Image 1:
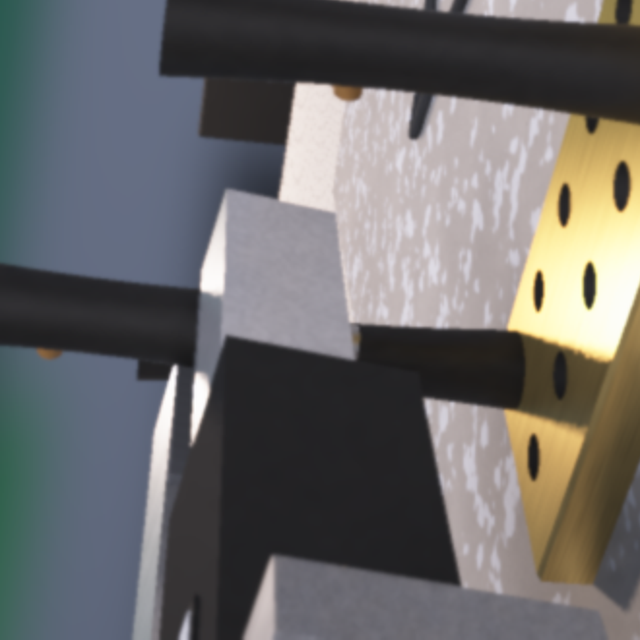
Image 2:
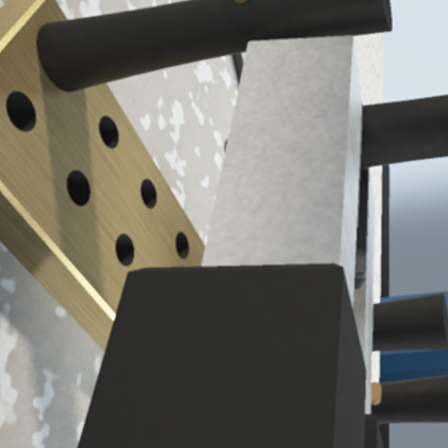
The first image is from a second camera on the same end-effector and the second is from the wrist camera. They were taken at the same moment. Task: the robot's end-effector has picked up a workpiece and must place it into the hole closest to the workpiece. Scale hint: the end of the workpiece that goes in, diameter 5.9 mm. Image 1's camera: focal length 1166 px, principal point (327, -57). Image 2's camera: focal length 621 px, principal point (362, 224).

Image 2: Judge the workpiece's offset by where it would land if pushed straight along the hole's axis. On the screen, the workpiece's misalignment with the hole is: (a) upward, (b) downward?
(a) upward
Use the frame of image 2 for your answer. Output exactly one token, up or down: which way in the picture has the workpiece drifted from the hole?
up
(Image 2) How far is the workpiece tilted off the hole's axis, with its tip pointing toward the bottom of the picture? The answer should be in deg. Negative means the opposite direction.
-1
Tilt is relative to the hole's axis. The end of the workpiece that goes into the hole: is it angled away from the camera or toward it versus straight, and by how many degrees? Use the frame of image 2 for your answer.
Toward the camera, 2°
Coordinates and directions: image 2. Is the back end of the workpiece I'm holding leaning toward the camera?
No.
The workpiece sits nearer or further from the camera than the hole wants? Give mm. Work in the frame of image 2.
Further, 1.7 mm.
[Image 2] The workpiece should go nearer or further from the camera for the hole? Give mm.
Nearer, 1.7 mm.
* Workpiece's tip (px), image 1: (355, 347)
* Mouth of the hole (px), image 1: (560, 375)
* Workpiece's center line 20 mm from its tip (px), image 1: (215, 330)
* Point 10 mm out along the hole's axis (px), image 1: (491, 369)
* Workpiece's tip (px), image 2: (230, 154)
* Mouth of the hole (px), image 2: (78, 188)
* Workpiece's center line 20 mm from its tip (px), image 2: (342, 139)
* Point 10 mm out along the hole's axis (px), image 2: (128, 180)
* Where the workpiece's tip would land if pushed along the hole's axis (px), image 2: (82, 177)
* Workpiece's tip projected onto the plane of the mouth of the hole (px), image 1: (556, 364)
